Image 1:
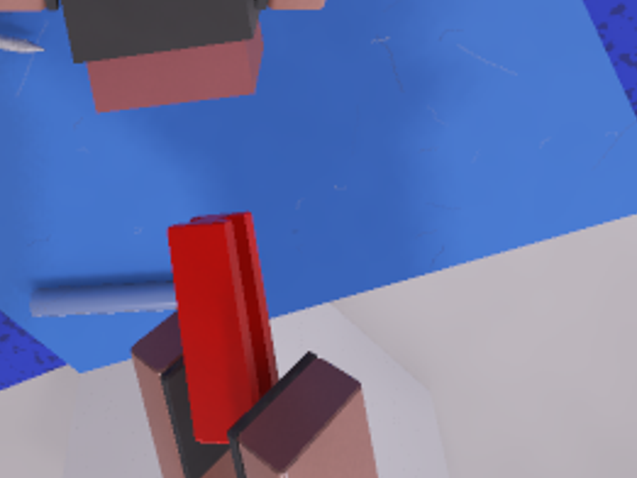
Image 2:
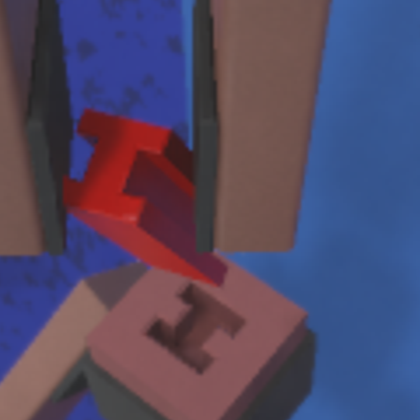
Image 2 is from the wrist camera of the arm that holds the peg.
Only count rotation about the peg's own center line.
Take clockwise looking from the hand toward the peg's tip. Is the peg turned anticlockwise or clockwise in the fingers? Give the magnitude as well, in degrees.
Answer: Clockwise, 22 deg
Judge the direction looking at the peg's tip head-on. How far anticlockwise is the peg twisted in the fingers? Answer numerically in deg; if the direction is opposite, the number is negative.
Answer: 22
